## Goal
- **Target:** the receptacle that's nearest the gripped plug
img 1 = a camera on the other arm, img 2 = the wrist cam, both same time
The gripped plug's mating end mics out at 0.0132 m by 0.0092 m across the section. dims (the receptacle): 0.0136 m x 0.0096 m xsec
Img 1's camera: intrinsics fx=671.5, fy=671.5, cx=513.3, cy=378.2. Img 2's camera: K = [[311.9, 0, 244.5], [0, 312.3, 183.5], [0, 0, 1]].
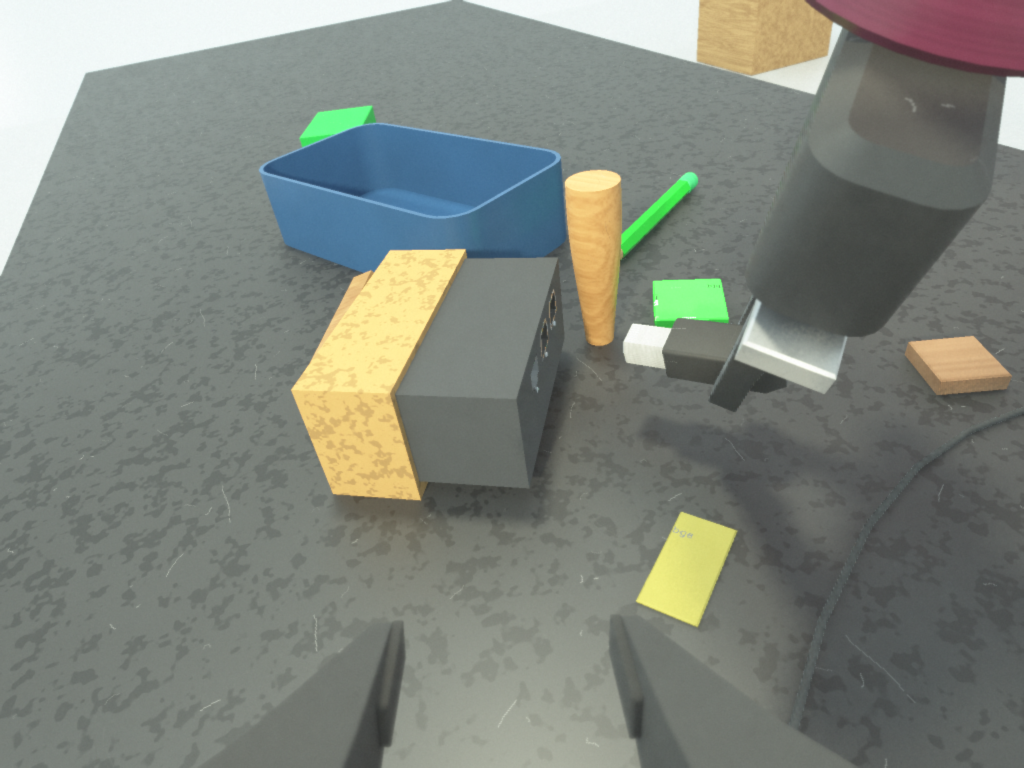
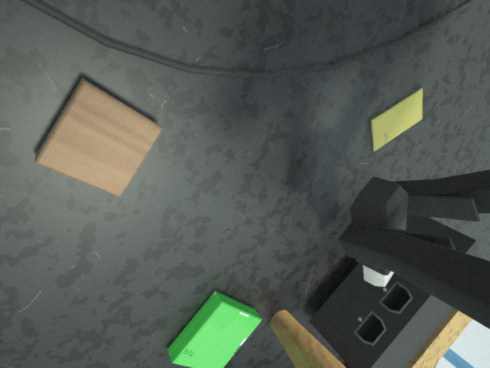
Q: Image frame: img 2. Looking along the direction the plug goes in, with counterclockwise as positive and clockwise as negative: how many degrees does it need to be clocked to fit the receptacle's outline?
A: -13.0°
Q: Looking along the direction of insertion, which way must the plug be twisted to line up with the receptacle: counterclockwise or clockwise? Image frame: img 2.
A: clockwise
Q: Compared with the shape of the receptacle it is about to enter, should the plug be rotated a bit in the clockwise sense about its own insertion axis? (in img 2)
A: Yes
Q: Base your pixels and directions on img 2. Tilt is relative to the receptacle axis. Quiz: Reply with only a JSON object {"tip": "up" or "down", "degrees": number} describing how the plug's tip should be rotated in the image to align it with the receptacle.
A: {"tip": "up", "degrees": 7.3}
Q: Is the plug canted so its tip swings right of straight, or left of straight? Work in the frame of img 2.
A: Left
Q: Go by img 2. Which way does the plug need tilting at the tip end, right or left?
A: Right
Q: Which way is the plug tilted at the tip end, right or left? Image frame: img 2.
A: Left
